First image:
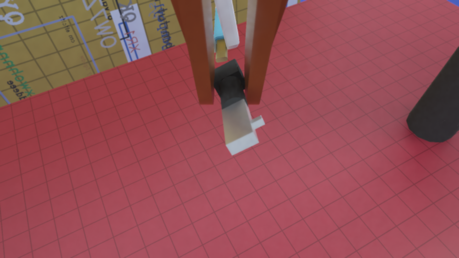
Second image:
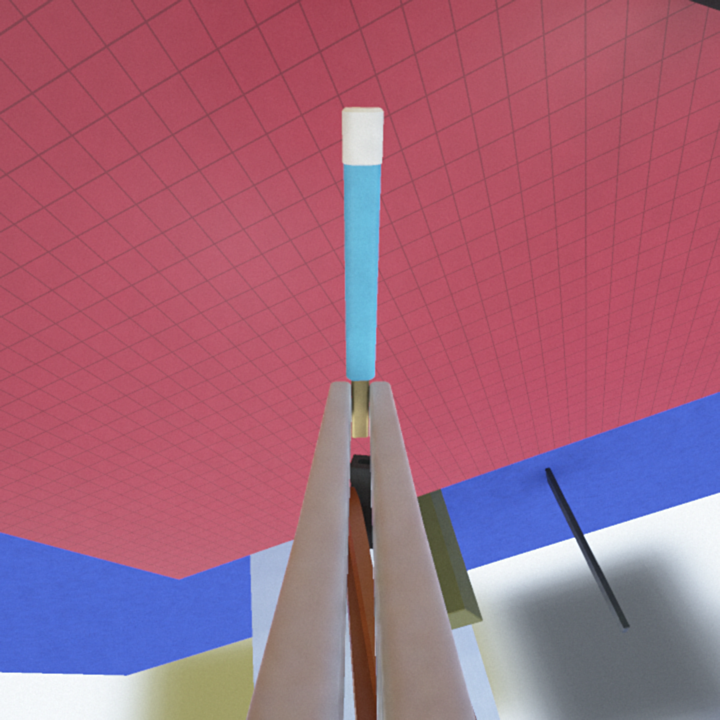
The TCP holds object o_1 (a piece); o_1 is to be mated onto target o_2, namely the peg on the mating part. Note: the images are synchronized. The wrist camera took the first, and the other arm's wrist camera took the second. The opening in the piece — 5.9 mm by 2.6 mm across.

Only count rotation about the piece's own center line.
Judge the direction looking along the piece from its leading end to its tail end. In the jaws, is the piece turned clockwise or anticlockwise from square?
clockwise
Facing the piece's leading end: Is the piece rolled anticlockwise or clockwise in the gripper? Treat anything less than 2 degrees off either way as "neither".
clockwise
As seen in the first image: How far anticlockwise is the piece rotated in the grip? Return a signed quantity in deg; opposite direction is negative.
+27
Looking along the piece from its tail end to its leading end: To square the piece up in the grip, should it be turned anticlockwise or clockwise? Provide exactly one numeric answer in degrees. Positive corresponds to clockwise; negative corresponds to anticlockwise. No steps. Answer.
+27
